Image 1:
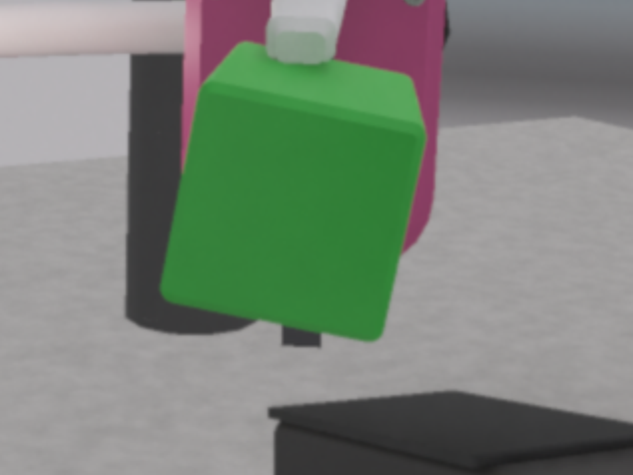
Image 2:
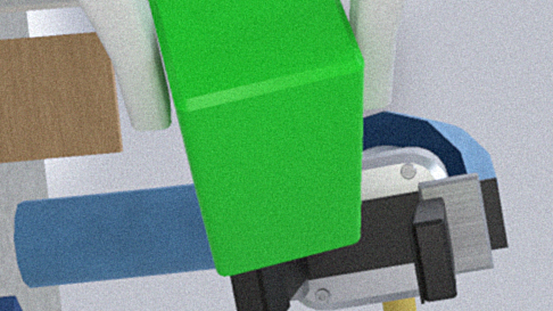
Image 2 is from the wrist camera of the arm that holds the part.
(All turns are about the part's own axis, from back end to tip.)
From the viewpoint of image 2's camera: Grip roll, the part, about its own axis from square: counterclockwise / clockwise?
counterclockwise

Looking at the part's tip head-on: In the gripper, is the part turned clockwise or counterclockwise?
clockwise

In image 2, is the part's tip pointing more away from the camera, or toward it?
away

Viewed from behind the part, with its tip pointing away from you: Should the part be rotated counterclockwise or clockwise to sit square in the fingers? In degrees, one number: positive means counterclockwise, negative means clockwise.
-9

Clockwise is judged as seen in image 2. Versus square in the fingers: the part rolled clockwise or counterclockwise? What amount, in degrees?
counterclockwise, 9°
